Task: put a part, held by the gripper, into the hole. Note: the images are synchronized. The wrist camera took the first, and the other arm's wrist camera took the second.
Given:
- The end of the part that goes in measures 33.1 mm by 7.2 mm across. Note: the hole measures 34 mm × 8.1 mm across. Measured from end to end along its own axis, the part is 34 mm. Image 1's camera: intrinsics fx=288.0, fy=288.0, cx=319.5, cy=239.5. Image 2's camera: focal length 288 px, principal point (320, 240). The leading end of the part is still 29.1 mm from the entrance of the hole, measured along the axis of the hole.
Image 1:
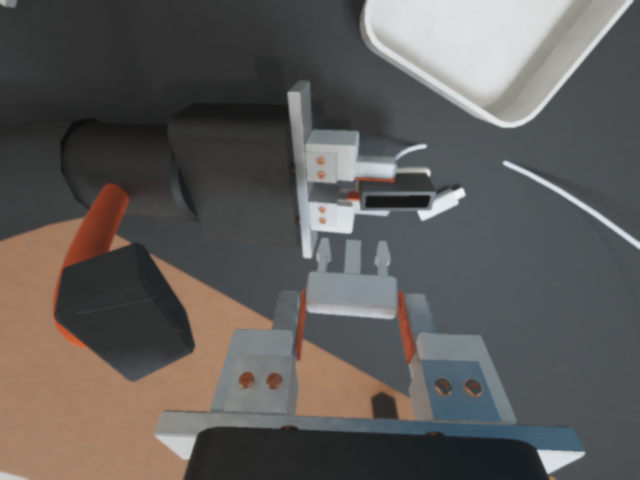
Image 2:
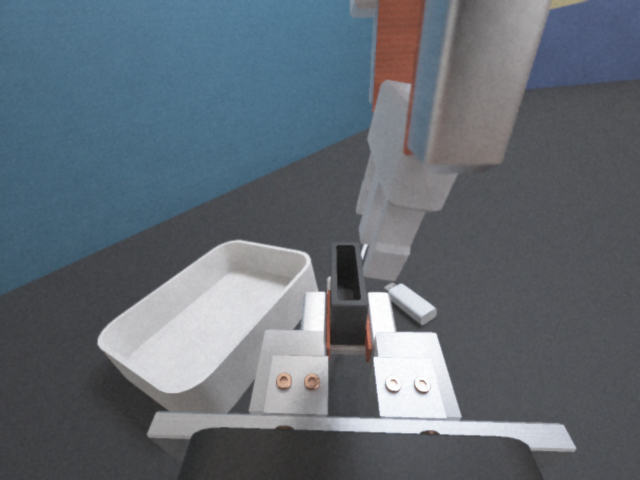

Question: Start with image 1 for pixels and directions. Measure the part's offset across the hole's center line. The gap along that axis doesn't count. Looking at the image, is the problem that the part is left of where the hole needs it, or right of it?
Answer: It's left of it.
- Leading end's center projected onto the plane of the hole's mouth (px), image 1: (351, 208)
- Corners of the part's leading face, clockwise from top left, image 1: (321, 237), (386, 241), (384, 250), (322, 247)
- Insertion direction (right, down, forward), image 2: [0.02, 0.84, 0.53]
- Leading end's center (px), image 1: (353, 244)
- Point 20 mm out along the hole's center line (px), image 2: (349, 223)
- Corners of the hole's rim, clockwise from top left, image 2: (336, 244), (354, 245), (361, 300), (337, 300)
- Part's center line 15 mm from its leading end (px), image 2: (389, 186)
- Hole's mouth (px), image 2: (347, 269)
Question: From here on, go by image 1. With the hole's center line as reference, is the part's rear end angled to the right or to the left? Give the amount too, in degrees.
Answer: 5.9° left
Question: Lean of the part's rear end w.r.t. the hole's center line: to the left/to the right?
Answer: Left
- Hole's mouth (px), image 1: (397, 201)
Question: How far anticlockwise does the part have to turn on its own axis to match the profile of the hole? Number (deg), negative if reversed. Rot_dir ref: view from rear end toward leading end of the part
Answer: 0.0
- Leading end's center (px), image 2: (372, 239)
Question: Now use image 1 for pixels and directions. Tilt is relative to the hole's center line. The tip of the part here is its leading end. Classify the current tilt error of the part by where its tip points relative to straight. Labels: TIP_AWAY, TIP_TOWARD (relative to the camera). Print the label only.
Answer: TIP_TOWARD
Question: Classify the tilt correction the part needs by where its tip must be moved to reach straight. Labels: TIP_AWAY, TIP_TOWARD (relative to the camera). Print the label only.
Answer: TIP_AWAY
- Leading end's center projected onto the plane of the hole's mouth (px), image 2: (365, 317)
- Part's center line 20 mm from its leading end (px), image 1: (351, 280)
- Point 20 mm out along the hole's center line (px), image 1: (403, 224)
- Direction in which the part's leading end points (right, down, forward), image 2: [-0.15, 0.79, 0.59]
